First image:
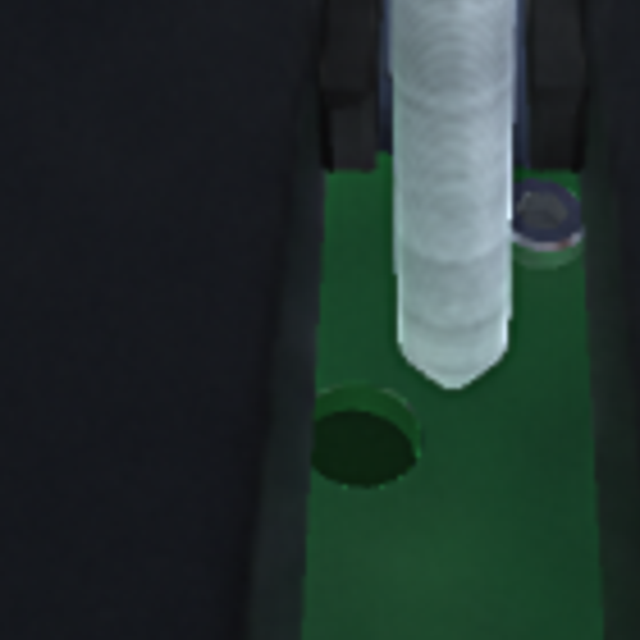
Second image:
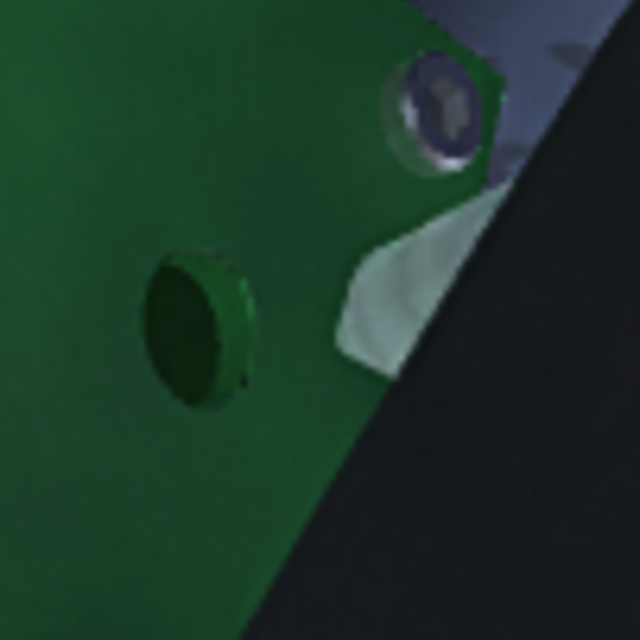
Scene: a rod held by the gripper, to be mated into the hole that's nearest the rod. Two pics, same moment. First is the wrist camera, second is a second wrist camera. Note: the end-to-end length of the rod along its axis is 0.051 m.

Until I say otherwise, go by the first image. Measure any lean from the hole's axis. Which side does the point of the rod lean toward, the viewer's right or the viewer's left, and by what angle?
The viewer's right, 8°
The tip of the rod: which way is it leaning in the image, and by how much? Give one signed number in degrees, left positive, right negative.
-8°
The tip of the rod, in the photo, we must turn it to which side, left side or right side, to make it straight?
left
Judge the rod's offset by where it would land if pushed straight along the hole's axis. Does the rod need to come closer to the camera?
Yes.
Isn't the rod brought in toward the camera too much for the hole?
No
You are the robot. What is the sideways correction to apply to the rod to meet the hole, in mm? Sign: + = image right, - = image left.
-4 mm
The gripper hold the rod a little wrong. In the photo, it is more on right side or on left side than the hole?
Right side
